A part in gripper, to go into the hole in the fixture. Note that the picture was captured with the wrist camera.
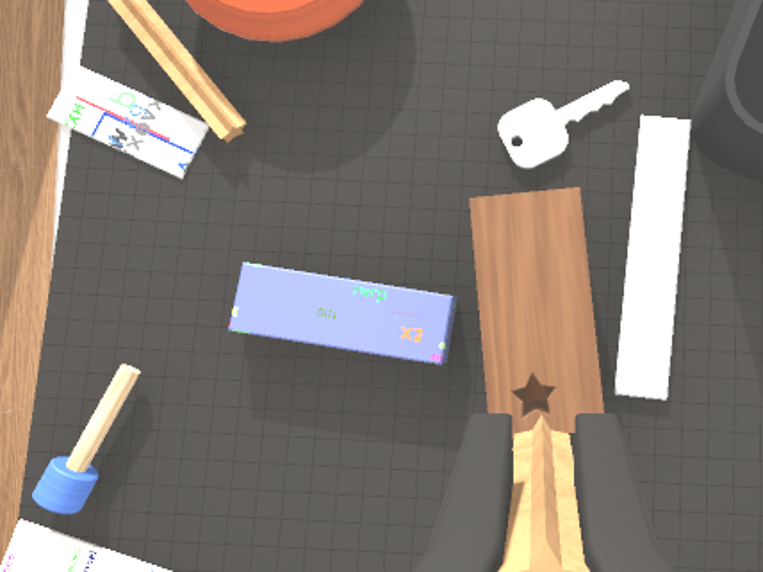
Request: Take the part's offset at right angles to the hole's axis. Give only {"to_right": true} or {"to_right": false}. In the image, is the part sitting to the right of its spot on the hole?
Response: {"to_right": true}

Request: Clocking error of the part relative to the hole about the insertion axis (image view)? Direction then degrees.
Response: CW 6 deg

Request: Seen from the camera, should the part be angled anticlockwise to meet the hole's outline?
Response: Yes

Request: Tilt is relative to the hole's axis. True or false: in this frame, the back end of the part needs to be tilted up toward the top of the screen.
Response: True

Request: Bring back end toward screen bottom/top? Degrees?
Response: Toward screen top, 4°
